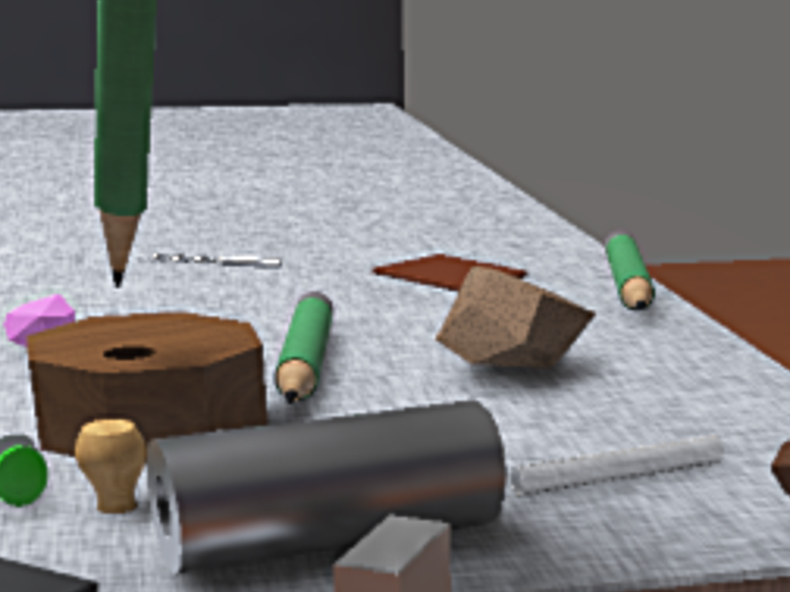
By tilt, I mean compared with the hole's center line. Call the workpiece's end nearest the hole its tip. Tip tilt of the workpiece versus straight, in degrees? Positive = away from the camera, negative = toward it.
+14.2°
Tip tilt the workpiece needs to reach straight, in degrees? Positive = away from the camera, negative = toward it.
-14.2°
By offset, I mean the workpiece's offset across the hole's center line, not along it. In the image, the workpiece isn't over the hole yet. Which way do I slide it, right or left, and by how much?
Right, 2 mm
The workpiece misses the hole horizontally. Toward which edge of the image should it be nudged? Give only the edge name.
right
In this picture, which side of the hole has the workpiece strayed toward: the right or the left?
It has strayed toward the left.
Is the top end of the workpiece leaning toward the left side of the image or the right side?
Right side
